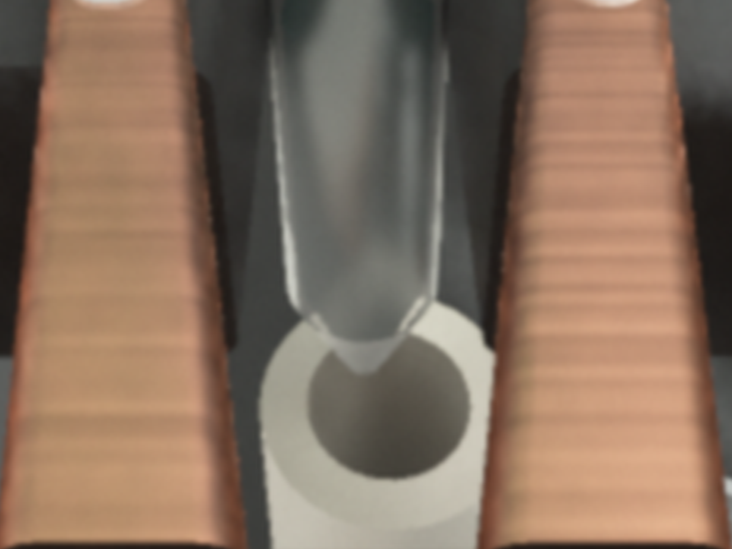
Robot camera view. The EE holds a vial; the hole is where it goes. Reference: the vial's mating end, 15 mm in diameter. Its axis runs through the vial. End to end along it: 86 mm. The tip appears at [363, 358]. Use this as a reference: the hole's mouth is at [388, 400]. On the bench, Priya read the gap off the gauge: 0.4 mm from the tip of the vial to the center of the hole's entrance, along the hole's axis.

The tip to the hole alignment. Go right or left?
right

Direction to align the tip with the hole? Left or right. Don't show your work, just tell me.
right

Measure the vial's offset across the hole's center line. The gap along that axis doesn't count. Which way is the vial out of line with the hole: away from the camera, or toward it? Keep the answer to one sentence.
It is out of line away from the camera.
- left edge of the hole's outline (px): [306, 399]
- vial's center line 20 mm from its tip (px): [361, 232]
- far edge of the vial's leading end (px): [364, 343]
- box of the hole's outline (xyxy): [306, 329, 470, 480]
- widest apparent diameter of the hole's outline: 164 px
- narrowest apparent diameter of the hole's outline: 149 px
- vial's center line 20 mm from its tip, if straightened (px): [362, 231]
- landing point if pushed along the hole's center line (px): [363, 361]
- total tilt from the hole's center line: 1°
